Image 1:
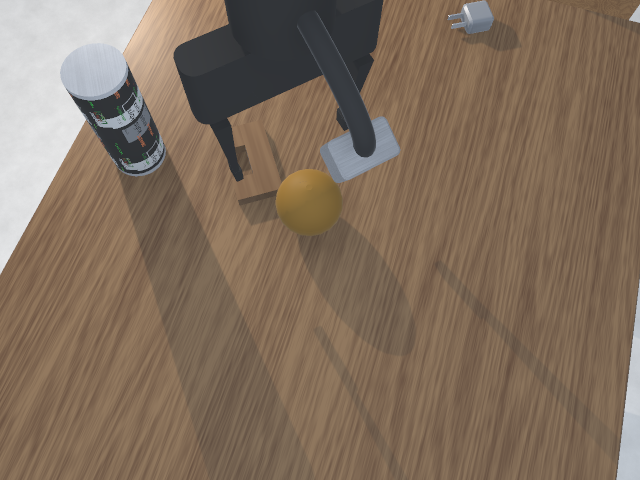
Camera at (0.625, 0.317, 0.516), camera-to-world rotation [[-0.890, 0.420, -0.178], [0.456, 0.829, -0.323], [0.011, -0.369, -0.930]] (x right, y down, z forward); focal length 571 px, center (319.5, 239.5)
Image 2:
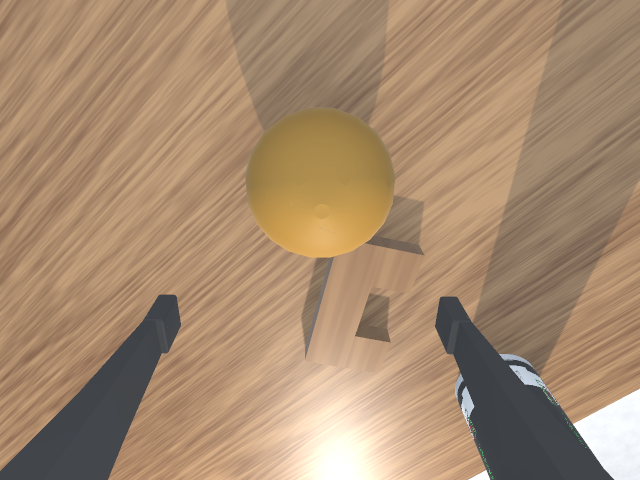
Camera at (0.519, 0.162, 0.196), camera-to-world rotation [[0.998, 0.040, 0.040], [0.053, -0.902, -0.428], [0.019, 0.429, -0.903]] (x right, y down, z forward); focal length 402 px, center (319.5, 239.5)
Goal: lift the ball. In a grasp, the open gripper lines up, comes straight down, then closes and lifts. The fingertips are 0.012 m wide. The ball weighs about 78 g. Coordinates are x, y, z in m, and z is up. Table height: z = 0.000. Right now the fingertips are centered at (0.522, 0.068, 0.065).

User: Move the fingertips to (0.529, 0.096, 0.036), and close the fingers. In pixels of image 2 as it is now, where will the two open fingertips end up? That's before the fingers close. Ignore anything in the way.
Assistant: (209, 218) and (446, 221)

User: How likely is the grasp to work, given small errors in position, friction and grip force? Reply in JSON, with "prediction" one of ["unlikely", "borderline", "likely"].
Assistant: {"prediction": "likely"}

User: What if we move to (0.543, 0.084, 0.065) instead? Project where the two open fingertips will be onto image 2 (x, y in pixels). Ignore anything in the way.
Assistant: (232, 277) and (498, 279)

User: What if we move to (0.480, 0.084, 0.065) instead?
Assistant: (60, 270) and (334, 272)
